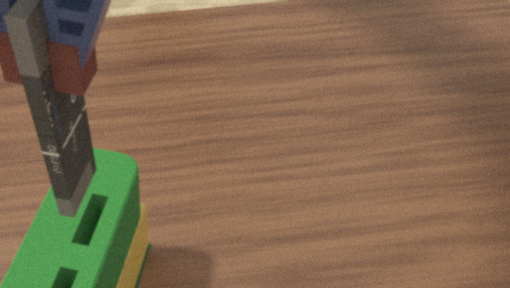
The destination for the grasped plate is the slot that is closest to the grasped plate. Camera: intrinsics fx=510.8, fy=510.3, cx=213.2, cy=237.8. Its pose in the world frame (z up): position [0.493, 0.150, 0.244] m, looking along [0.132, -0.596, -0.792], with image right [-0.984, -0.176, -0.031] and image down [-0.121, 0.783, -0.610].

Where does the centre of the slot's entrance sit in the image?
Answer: [90, 218]
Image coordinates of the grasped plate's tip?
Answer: [79, 191]
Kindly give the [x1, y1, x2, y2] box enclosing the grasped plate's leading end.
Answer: [59, 167, 96, 218]
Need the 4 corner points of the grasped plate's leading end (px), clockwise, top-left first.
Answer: [83, 167], [96, 169], [74, 218], [59, 215]
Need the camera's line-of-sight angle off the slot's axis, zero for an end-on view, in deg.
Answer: 39°
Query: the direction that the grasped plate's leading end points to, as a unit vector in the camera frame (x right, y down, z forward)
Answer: [-0.06, 0.61, 0.79]
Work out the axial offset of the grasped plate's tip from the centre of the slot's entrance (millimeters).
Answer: 24.5 mm
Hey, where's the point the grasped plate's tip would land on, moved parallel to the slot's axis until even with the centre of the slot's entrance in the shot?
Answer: [86, 229]
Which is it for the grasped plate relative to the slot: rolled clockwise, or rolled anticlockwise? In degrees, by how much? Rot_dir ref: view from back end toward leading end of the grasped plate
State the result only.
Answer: 0°
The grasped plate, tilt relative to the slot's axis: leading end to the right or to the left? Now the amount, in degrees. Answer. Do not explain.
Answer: Right, 1°
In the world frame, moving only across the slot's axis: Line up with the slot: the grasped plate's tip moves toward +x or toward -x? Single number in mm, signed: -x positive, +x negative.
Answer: -0.2
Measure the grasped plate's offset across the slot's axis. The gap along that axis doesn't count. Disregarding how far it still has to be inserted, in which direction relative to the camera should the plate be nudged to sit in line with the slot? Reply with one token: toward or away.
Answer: away
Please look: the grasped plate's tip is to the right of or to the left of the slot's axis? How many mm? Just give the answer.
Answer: Left, 2.5 mm
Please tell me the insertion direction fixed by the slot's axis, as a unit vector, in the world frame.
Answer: [0.12, 0.00, -0.99]
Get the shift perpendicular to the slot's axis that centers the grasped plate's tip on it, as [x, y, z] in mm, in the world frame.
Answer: [0.2, -6.2, 0.0]
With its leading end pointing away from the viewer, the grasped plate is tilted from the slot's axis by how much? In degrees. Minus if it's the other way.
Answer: -2
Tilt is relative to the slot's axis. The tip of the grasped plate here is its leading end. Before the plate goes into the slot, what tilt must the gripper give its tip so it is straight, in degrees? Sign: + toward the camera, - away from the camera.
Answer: -2°
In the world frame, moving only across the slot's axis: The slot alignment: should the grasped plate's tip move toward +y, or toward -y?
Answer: -y
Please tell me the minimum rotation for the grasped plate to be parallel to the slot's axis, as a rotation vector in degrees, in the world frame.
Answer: [-1, -2, 0]
